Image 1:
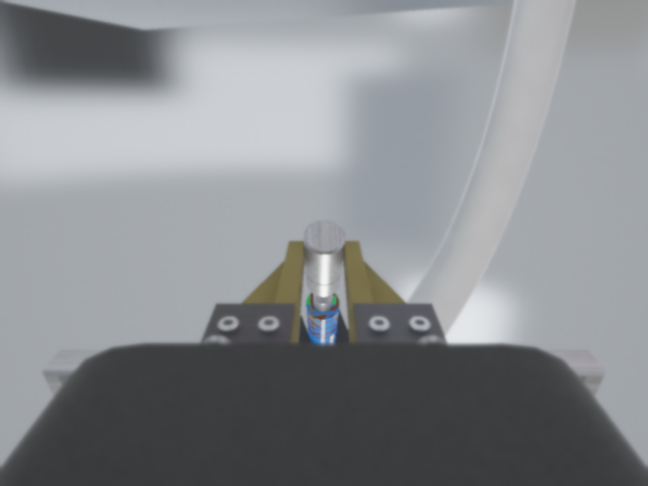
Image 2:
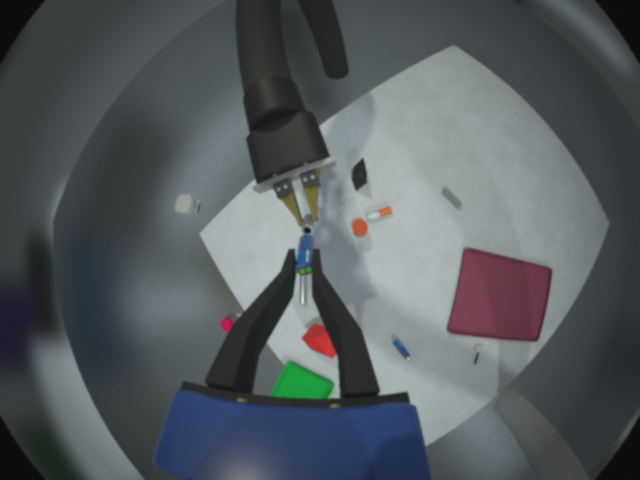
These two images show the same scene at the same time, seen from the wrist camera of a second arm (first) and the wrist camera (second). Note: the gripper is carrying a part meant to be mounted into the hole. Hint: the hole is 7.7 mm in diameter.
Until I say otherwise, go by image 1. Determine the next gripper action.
It's lined up and straight, so push it straight in.
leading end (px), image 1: (323, 295)
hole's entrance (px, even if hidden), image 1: (323, 281)
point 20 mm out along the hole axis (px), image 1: (322, 303)
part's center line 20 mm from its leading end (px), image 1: (322, 315)
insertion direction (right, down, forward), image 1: [0.01, -0.53, -0.85]
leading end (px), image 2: (307, 236)
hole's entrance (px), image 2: (307, 230)
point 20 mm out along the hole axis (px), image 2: (306, 240)
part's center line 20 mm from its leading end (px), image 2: (305, 248)
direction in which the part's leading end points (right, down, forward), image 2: [0.00, -0.48, 0.88]
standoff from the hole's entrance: 13 mm
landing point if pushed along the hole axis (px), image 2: (307, 230)
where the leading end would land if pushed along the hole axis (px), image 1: (323, 280)
